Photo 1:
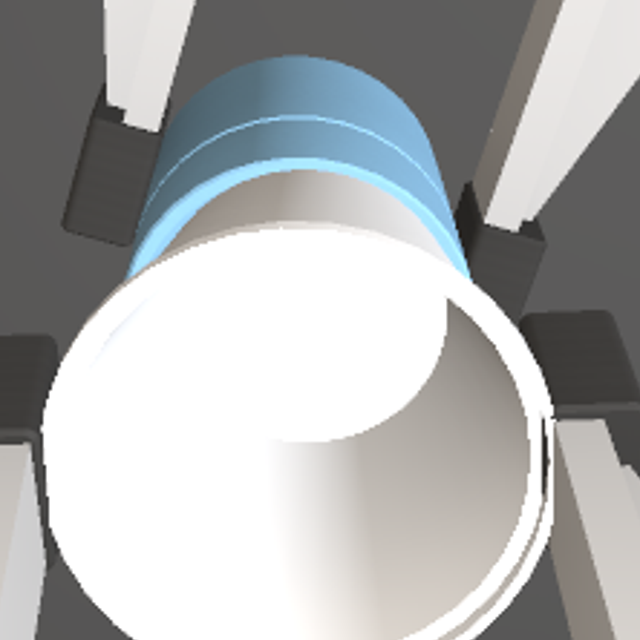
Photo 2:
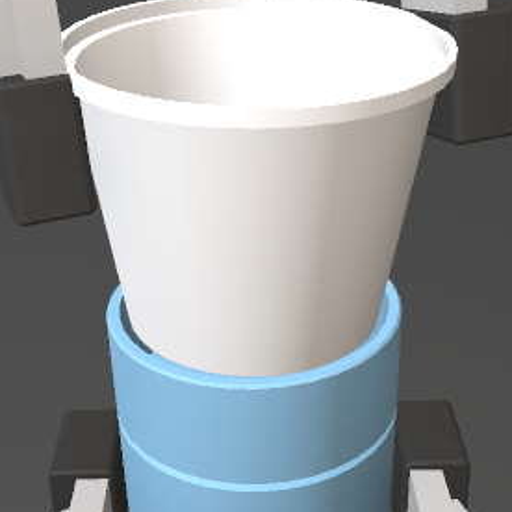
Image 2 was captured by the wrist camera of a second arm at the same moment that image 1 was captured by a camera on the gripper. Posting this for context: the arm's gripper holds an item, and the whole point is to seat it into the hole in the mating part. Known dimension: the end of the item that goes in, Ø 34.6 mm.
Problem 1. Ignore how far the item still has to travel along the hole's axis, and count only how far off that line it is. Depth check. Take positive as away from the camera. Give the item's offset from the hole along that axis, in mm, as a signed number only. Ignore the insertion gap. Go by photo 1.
-2.5
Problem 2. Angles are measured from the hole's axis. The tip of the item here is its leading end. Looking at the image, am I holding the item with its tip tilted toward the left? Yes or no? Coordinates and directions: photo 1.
No
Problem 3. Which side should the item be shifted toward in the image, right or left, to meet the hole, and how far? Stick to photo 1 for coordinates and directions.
Left, 0.9 mm
